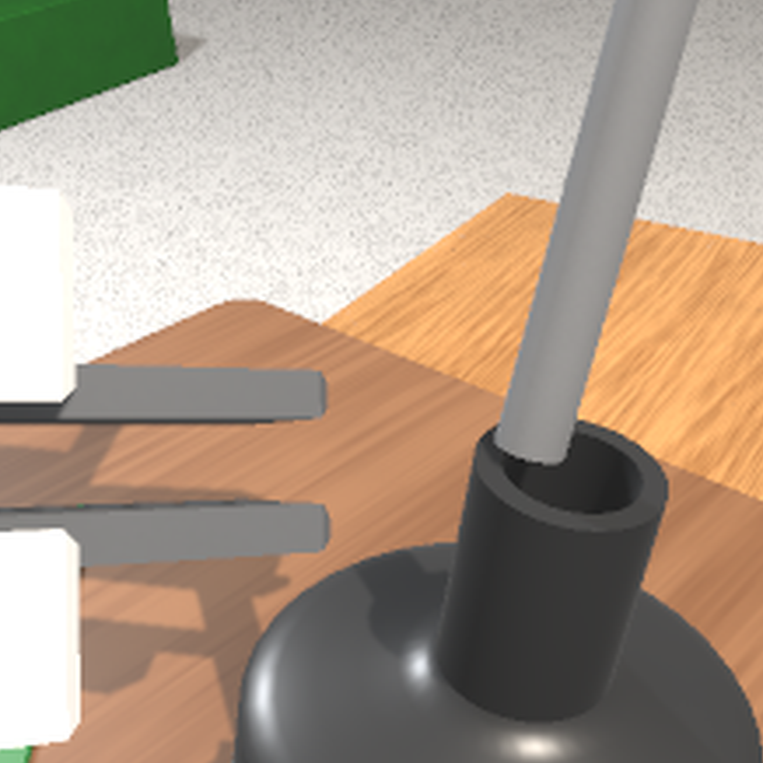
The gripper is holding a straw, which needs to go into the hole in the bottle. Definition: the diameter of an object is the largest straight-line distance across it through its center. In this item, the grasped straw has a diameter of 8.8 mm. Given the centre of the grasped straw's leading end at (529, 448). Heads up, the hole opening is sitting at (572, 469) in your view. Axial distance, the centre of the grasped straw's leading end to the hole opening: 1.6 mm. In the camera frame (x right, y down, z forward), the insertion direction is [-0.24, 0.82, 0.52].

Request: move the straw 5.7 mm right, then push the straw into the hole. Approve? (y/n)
No. Tilt the straw's back end 2 deg left and 14 deg toward the camera, pivoting on its tip. Then make that move, and slide it straight in.

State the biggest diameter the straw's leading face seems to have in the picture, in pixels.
73 px

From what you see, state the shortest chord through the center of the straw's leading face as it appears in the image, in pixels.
23 px

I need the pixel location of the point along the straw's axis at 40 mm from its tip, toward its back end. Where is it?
(621, 122)

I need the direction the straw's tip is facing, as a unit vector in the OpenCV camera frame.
[-0.29, 0.91, 0.29]

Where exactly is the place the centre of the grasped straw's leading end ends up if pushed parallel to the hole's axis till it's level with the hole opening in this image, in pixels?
(527, 459)

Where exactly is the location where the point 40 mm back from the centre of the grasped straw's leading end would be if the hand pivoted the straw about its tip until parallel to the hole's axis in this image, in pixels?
(601, 135)
